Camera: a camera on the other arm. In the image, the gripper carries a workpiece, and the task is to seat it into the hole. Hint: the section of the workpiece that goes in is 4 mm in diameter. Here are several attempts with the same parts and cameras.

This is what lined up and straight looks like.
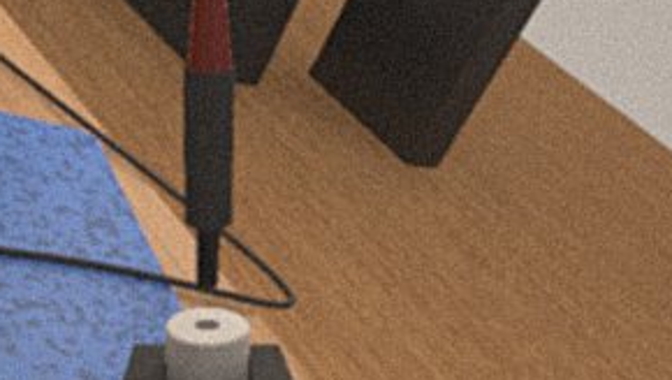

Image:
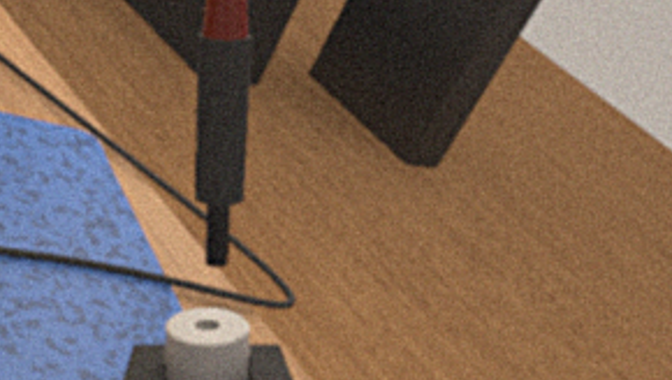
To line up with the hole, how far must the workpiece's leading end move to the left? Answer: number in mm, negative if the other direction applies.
1.5
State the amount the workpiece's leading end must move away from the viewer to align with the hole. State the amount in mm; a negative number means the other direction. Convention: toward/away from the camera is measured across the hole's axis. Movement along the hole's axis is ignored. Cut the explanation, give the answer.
4.0
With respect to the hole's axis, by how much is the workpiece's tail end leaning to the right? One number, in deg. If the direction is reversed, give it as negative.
1

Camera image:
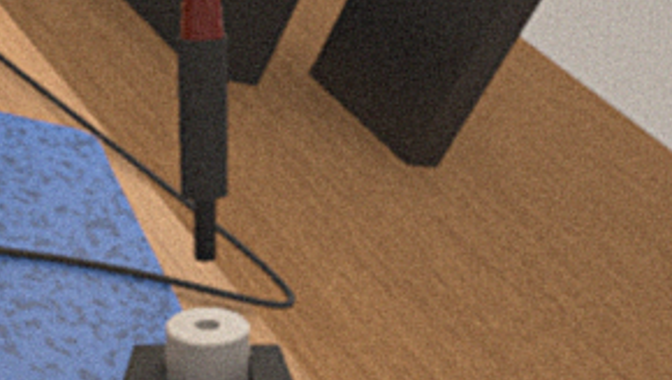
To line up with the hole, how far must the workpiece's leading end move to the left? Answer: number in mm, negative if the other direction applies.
-0.4
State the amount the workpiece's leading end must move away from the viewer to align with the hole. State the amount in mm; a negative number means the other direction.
-2.6
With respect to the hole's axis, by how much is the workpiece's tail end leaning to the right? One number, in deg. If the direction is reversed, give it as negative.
-1

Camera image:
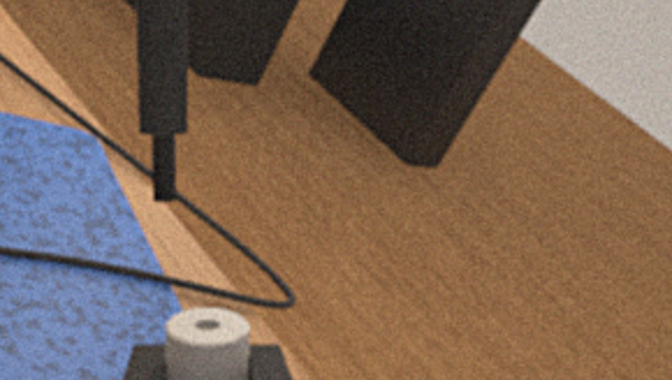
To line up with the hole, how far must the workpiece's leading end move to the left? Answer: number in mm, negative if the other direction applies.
-7.4
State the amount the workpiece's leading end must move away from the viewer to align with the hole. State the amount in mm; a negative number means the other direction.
-3.0
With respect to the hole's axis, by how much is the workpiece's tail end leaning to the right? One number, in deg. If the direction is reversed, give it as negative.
0

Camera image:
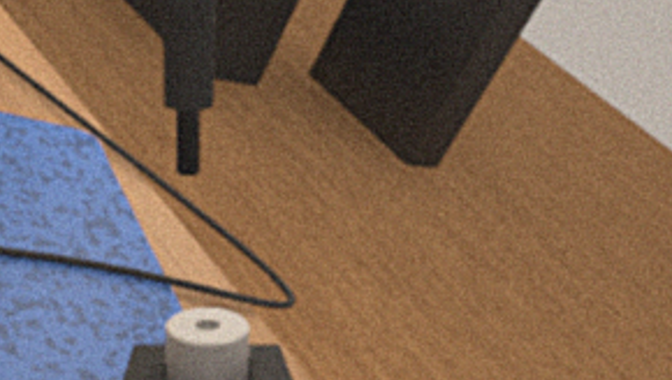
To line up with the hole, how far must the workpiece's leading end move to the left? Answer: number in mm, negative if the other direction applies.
-3.3
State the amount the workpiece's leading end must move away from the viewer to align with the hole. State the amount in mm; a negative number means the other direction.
-2.7
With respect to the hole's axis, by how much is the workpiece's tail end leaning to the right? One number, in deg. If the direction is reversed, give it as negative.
0
